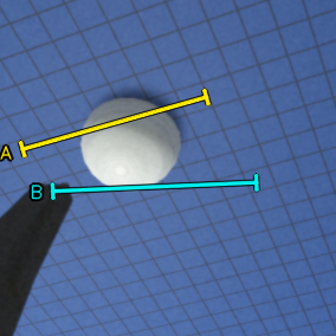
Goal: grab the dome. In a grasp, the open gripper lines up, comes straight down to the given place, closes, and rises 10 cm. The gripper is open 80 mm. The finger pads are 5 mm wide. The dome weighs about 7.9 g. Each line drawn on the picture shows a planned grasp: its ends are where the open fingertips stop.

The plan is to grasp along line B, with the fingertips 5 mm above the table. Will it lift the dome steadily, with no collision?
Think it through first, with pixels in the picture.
Open fingertips: [52, 191] and [256, 182]
Way in: clear.
The fingers overlap it by 4 mm from their tips.
They only catch its edge, so the first finger pushes it aside.
Answer: No
